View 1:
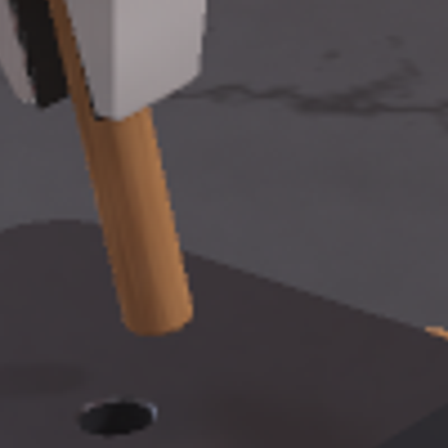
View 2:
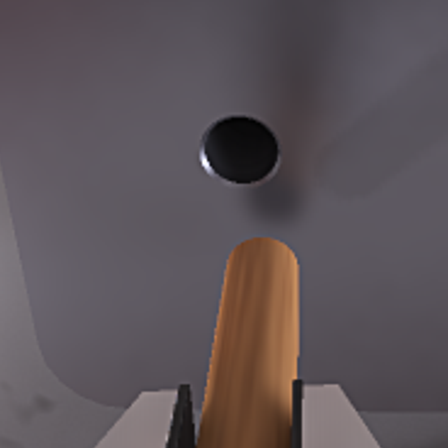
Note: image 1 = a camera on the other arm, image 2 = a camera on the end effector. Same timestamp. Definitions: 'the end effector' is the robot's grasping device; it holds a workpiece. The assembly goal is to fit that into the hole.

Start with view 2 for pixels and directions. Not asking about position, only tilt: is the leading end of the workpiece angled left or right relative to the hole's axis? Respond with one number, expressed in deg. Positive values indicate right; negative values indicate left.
-2
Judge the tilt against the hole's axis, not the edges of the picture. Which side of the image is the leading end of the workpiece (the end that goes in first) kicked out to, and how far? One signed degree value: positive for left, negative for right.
2°
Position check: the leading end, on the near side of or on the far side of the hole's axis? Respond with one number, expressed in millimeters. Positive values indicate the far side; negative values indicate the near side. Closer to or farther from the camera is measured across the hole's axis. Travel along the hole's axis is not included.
+10
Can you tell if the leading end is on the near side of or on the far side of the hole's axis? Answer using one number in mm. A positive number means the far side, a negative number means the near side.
+10
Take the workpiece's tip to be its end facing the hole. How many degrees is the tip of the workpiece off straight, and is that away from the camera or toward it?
6°, away from the camera
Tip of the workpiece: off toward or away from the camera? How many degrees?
Away, 6°
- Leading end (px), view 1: [160, 322]
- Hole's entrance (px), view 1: [115, 415]
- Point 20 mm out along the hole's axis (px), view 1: [97, 264]
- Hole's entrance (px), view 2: [240, 152]
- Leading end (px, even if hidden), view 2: [262, 266]
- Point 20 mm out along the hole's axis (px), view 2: [216, 245]
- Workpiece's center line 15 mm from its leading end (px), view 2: [256, 342]
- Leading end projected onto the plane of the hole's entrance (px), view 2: [268, 232]
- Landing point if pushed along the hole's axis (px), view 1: [165, 375]
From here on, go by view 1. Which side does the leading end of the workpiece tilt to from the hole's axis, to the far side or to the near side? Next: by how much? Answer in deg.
1 deg to the far side
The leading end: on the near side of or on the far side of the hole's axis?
Far side
